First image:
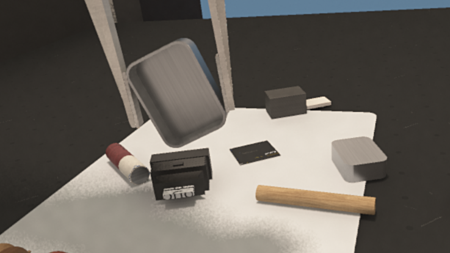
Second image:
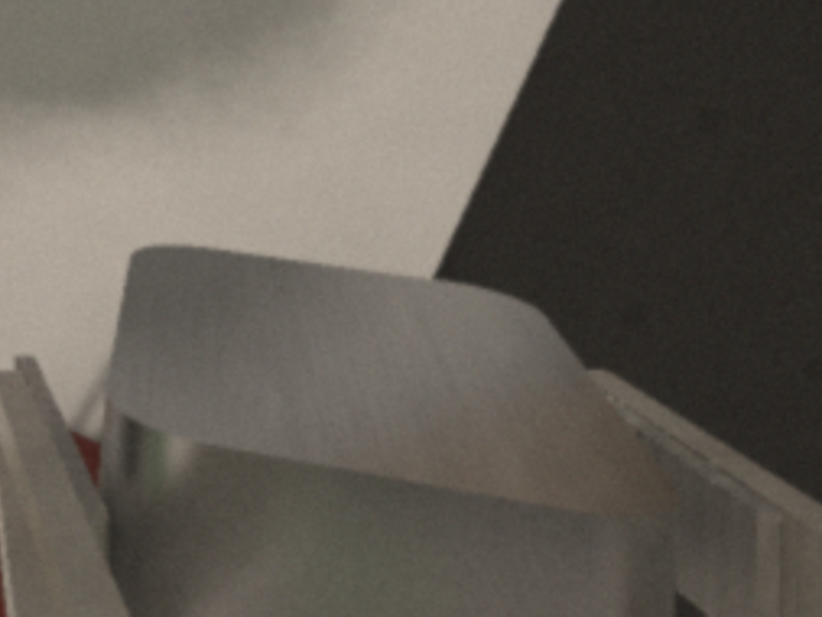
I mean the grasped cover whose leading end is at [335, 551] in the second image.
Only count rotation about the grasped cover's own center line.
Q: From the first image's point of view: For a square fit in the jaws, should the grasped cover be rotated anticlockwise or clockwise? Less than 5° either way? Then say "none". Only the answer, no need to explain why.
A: clockwise
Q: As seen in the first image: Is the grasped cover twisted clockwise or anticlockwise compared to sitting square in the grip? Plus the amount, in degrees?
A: 17.0° anticlockwise
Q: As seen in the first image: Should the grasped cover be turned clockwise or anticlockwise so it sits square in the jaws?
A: clockwise
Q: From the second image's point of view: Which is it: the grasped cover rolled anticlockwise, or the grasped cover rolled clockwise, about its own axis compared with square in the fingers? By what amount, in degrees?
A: 17.0° clockwise
